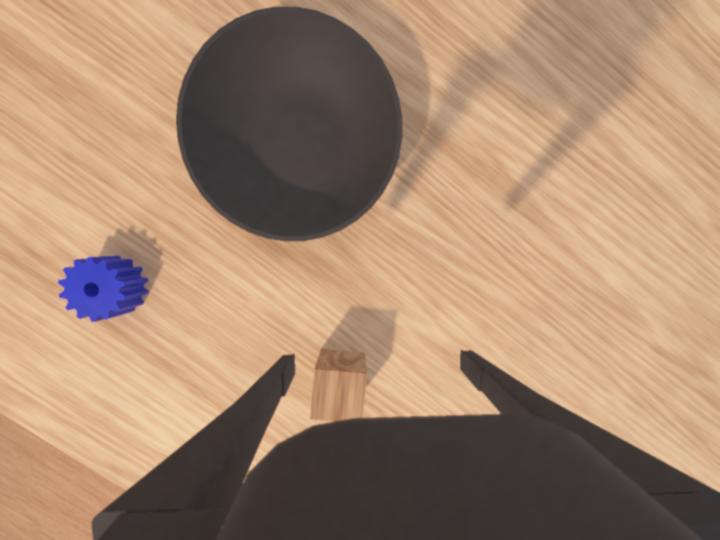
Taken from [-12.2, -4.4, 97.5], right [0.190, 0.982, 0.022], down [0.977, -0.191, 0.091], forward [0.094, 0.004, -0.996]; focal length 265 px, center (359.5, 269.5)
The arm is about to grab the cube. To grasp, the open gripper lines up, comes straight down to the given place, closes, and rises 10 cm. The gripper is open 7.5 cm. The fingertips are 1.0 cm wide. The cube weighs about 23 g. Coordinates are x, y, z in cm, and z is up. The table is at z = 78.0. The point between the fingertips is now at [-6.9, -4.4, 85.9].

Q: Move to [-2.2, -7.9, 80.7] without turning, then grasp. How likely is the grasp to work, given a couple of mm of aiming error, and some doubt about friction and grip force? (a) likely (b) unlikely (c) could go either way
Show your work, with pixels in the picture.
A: Open fingertips: [275, 405] and [388, 402]
Their height above the table: 2.7 cm
Way in: clear.
The fingers overlap it by 0.7 cm from their tips.
Width at the pads: 3.4 cm
Once gripped, the pads press on it about 5° from head-on.
Weight: about 23 g
Center of mass: [339, 383], 0.9 cm horizontally from the middle of where it's gripped
The pads can hold that.
Answer: a

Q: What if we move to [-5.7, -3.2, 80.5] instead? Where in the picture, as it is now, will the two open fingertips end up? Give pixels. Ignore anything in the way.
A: [335, 340] and [447, 338]

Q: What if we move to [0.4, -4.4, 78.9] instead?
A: [337, 414] and [437, 411]

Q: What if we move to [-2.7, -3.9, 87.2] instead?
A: [321, 468] and [498, 462]

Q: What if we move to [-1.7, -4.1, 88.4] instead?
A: [316, 521] and [512, 513]

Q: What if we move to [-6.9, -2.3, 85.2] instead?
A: [340, 348] and [495, 344]

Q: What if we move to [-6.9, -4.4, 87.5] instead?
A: [286, 381] and [476, 376]

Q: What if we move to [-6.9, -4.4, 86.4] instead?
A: [292, 368] and [464, 364]

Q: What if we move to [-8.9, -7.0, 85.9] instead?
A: [228, 332] and [396, 328]
